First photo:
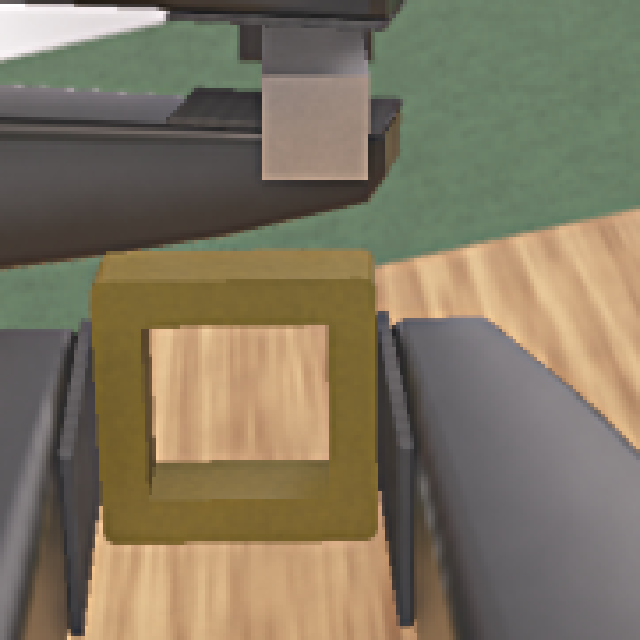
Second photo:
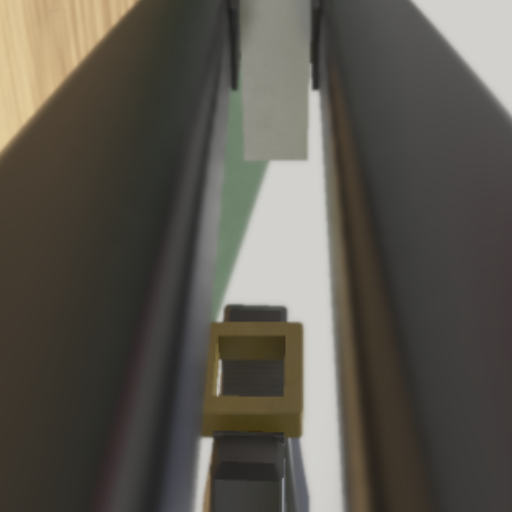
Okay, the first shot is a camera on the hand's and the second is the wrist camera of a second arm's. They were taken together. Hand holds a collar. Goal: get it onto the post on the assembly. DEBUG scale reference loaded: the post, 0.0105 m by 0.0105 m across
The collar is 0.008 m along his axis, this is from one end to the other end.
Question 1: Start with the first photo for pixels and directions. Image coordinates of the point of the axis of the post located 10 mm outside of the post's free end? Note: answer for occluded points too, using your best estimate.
(317, 156)

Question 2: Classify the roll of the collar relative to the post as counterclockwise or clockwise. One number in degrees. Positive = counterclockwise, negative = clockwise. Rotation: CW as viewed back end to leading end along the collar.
+1

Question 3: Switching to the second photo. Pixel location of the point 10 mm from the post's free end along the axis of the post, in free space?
(276, 180)

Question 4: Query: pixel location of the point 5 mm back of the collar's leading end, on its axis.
(250, 381)

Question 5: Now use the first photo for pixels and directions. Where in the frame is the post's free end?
(315, 128)

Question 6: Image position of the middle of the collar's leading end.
(240, 378)

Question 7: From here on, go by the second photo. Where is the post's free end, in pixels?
(276, 138)

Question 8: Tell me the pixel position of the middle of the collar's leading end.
(249, 365)

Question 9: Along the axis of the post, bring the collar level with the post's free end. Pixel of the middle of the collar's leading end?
(243, 167)

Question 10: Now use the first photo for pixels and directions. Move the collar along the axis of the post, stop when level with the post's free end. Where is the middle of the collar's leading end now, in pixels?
(246, 180)

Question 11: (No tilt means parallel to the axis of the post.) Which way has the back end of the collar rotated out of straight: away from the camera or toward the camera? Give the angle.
Toward the camera, 2°

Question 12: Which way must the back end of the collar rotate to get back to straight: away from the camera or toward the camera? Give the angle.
Away from the camera, 2°

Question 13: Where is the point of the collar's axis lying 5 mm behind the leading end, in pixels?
(237, 401)

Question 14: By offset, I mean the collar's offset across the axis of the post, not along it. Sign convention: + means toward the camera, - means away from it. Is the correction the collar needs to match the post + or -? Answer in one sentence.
The correction is +.

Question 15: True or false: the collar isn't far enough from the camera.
False

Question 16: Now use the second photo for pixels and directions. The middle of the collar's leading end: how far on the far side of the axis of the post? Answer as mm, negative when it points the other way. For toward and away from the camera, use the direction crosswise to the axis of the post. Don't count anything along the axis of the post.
-6.5

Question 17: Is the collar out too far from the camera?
No

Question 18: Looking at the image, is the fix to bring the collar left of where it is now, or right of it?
The fix is to bring it right.
